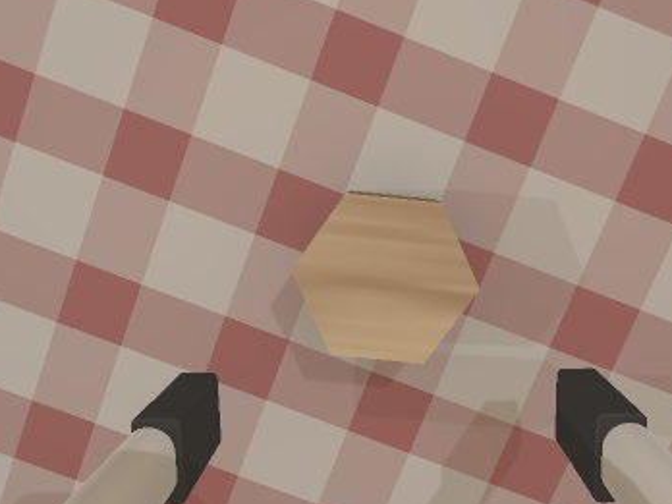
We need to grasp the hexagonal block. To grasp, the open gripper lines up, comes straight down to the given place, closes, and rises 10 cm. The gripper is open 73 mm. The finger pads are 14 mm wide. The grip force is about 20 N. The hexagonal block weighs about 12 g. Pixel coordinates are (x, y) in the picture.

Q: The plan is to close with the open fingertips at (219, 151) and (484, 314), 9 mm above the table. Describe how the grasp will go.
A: It's held firmly, and lifts cleanly.
